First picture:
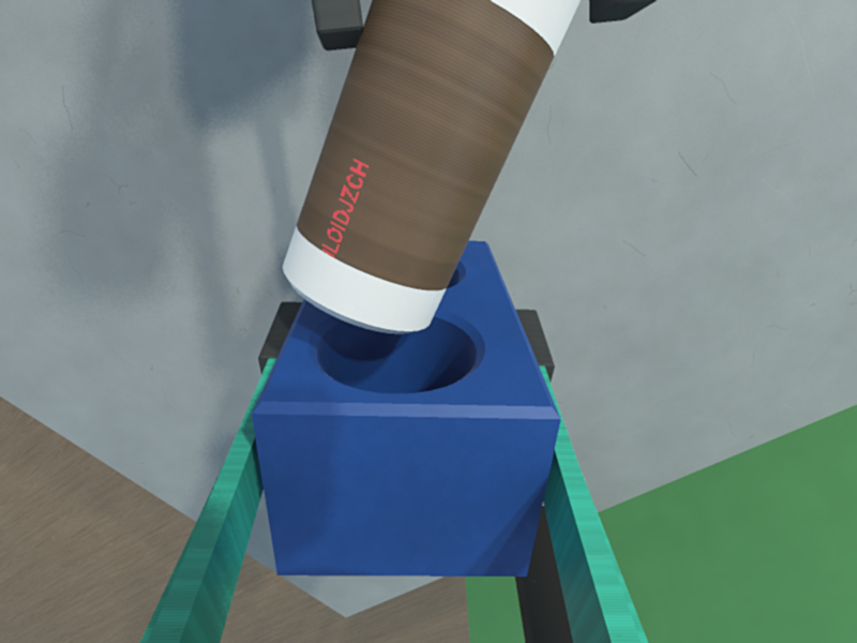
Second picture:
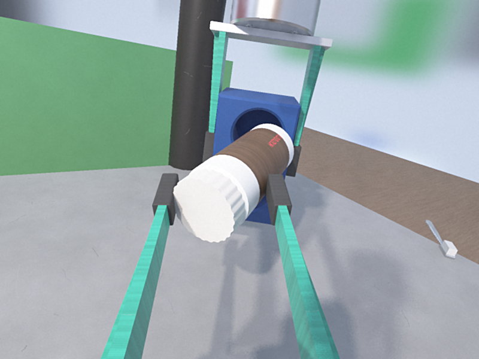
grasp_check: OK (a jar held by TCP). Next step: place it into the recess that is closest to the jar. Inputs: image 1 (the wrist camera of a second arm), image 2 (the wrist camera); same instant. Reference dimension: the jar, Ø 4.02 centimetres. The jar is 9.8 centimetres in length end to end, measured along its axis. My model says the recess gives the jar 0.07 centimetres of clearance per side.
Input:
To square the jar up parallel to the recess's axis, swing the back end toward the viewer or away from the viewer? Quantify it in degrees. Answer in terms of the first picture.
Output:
Toward, 5 deg
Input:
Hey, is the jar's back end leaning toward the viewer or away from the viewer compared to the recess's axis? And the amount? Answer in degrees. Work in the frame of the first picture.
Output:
Away, 5 deg
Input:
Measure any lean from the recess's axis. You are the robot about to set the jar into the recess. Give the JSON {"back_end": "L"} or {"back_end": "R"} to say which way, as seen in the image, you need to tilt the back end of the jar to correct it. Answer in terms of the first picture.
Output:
{"back_end": "L"}
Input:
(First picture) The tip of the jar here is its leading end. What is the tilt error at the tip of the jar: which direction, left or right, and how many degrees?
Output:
Left, 22°
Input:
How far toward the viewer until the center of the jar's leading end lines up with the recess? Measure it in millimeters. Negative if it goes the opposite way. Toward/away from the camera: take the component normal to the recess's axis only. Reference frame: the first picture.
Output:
7
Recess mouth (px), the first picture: [397, 340]
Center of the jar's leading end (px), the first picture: [357, 297]
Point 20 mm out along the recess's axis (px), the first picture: [398, 269]
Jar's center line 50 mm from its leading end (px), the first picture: [434, 105]
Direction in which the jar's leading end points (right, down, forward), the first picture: [-0.40, 0.86, 0.32]
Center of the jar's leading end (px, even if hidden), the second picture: [269, 148]
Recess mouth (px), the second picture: [257, 135]
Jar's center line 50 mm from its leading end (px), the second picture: [242, 173]
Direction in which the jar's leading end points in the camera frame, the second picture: [0.45, -0.42, 0.78]
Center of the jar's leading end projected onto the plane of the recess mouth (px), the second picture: [269, 144]
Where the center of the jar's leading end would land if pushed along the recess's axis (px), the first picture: [358, 328]
